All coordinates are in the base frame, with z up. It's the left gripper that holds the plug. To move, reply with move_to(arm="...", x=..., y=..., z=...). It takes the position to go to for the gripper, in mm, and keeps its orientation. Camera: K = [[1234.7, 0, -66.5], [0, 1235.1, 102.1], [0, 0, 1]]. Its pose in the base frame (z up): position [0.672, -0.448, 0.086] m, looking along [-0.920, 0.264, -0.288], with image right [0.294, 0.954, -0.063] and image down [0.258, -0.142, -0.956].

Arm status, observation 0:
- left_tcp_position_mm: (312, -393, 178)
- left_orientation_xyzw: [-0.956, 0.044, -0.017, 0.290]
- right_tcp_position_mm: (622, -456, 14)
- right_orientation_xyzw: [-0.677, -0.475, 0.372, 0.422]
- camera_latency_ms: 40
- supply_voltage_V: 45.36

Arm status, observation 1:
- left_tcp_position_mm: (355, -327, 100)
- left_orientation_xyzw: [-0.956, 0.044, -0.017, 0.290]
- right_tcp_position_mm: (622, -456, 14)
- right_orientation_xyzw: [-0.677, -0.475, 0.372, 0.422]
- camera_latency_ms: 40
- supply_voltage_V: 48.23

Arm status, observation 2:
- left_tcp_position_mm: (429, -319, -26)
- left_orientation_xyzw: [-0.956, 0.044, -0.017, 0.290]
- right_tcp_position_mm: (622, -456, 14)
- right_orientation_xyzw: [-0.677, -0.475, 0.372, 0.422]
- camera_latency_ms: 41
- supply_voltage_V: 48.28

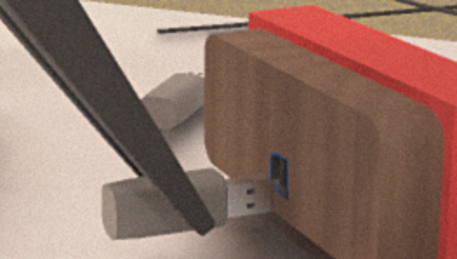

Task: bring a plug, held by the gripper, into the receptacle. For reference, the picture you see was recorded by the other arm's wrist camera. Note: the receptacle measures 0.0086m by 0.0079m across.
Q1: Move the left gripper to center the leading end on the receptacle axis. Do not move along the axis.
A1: move_to(arm="left", x=429, y=-319, z=-22)

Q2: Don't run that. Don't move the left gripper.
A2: move_to(arm="left", x=429, y=-319, z=-26)

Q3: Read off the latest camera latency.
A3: 41 ms

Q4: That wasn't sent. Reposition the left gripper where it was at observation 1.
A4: move_to(arm="left", x=355, y=-327, z=100)
